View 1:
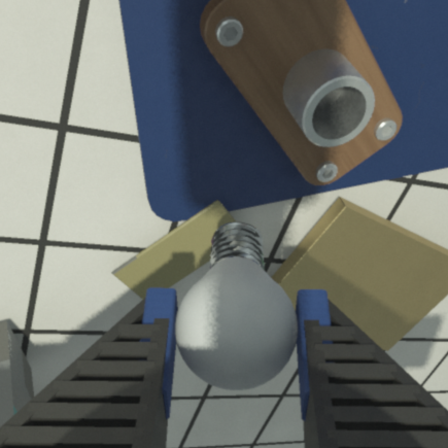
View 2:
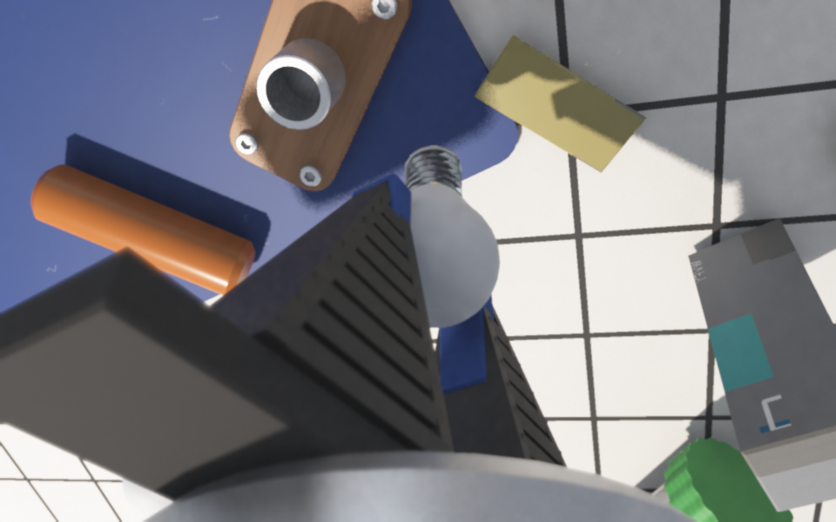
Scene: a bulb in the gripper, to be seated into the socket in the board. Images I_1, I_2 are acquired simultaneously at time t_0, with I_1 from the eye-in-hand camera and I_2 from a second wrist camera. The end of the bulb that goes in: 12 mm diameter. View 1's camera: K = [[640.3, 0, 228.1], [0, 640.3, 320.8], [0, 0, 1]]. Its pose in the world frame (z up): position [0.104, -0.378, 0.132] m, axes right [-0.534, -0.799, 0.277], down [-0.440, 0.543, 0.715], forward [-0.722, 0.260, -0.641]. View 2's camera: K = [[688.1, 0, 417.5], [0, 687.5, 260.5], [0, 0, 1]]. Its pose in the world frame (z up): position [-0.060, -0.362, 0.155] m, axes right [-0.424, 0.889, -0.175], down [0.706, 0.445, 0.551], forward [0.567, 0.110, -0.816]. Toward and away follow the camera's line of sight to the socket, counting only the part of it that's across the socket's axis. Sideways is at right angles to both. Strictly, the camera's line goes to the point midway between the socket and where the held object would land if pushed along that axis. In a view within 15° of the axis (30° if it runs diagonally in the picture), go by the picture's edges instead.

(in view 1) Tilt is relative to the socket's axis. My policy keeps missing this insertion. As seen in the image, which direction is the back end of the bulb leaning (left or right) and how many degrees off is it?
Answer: Left, 15 degrees

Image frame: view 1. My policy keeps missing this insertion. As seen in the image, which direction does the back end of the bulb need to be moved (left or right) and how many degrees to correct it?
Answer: Right, 15 degrees

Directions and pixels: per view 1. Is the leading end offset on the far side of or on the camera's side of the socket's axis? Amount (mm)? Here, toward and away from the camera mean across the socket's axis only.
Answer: far side, 8 mm

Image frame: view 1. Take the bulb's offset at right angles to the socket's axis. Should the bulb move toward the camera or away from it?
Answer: toward
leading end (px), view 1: (237, 240)
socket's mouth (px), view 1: (339, 113)
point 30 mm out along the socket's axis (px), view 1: (401, 195)
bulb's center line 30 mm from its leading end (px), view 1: (236, 342)
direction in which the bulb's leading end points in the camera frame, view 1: [0.02, -0.75, 0.66]
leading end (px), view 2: (433, 166)
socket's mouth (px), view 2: (292, 94)
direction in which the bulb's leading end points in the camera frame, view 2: [0.02, -0.75, 0.66]
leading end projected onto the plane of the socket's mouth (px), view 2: (439, 148)
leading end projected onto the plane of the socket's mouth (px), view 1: (226, 217)

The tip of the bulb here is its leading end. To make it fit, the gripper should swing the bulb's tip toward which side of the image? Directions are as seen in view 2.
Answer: Right

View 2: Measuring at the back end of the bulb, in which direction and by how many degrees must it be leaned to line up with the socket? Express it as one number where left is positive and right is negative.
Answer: +15°
